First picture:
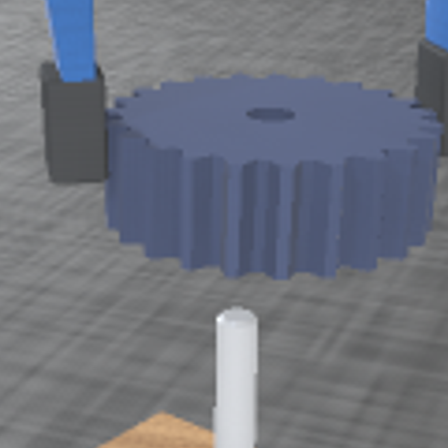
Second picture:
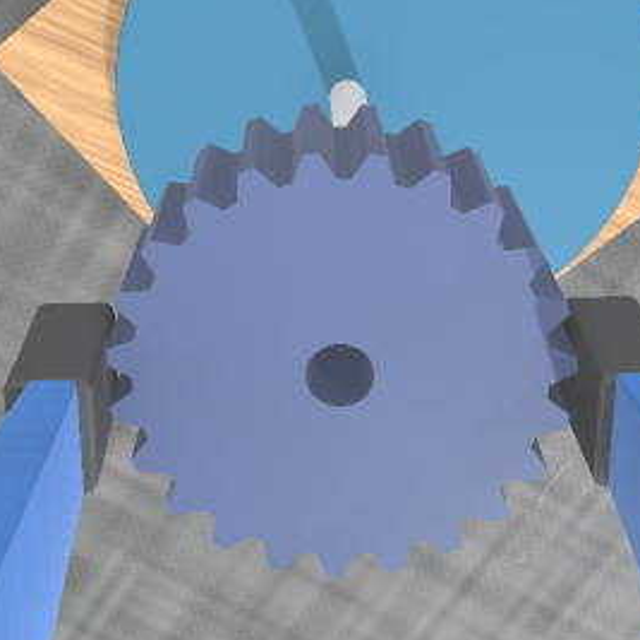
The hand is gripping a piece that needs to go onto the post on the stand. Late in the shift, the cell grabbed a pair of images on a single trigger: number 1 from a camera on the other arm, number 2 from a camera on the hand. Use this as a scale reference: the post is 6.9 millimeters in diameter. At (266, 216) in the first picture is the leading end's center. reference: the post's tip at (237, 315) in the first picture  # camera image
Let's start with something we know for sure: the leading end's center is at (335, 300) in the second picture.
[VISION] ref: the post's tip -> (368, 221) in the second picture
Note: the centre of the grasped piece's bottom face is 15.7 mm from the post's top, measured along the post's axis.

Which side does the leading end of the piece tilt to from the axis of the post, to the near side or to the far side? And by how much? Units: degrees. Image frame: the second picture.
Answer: 1 degree to the far side
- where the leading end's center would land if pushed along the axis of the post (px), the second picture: (331, 245)

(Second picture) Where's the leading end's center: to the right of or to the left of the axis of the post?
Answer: left

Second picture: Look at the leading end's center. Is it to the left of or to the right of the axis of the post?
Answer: left
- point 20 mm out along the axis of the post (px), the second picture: (380, 290)
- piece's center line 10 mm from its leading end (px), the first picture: (268, 157)

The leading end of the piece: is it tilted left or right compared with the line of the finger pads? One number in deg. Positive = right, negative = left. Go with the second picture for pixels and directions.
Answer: 2
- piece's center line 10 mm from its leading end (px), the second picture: (338, 341)
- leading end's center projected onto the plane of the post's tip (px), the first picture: (263, 303)
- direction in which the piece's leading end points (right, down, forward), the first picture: [0.00, 0.90, 0.44]

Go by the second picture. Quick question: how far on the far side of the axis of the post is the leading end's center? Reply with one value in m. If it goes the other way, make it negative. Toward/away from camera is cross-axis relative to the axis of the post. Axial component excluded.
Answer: 0.0030

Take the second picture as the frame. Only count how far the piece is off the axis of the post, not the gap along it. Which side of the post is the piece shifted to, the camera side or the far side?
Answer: The far side, 3.0 mm.

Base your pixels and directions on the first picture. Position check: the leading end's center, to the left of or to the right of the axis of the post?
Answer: right
